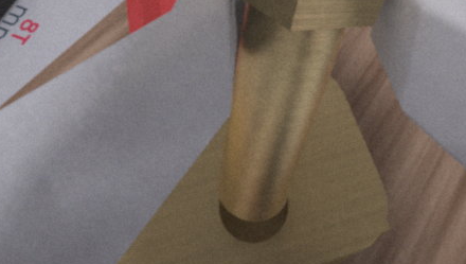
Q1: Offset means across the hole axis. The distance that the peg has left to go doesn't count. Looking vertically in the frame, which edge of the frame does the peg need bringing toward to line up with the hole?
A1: The bottom edge

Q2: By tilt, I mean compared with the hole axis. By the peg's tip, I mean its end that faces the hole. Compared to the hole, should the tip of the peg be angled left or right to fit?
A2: Right.

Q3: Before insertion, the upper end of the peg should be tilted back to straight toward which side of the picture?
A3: Left

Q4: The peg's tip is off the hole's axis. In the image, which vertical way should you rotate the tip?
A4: Up

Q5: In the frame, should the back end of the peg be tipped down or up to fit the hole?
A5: down
